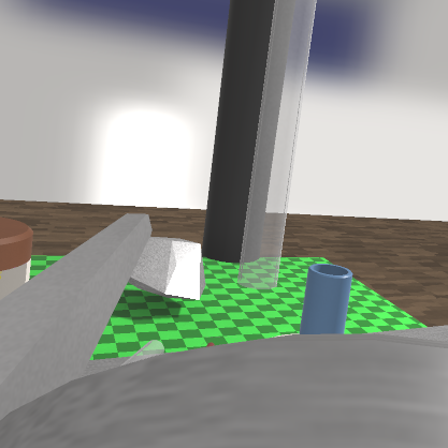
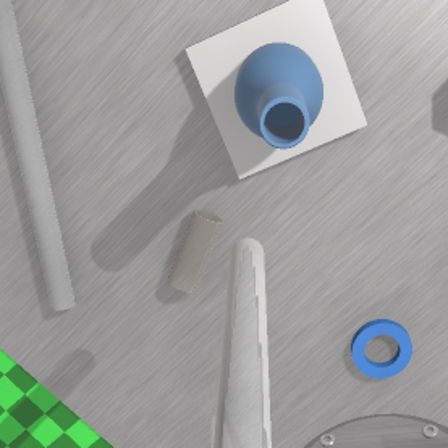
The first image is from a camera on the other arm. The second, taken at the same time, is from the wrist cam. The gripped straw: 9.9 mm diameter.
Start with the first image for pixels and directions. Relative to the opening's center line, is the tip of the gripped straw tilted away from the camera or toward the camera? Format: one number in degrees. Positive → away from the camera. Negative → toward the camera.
-1
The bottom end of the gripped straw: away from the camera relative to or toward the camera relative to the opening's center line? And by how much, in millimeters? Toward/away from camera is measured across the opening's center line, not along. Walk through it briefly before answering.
Tip at (257, 283), opening at (330, 269)
Gap along the axis ≈ 3.2 mm
Pushed straight in, it lands at (255, 295)
Its miss has a component of 34.2 px toward the camera
Scale that way ≈ 1.05 px/mm
Offset = 34.2 / 1.05 = 32.6 mm
Answer: 32.6 mm toward
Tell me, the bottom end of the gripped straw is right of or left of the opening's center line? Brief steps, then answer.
Tip at (257, 283), opening at (330, 269)
Gap along the axis ≈ 3.2 mm
Pushed straight in, it lands at (255, 295)
Its miss has a component of 70.0 px left
Scale that way ≈ 3.51 px/mm
Offset = 70.0 / 3.51 = 19.9 mm
Answer: left
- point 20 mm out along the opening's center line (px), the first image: (339, 208)
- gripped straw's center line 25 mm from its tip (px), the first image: (270, 186)
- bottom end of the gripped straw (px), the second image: (247, 254)
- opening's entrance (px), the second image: (284, 123)
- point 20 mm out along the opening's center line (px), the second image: (286, 135)
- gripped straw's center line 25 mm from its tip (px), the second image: (246, 278)
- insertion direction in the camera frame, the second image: [0.06, -0.43, 0.90]
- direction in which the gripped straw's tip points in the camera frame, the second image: [0.06, -0.41, 0.91]
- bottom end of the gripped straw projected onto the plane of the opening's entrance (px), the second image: (247, 251)
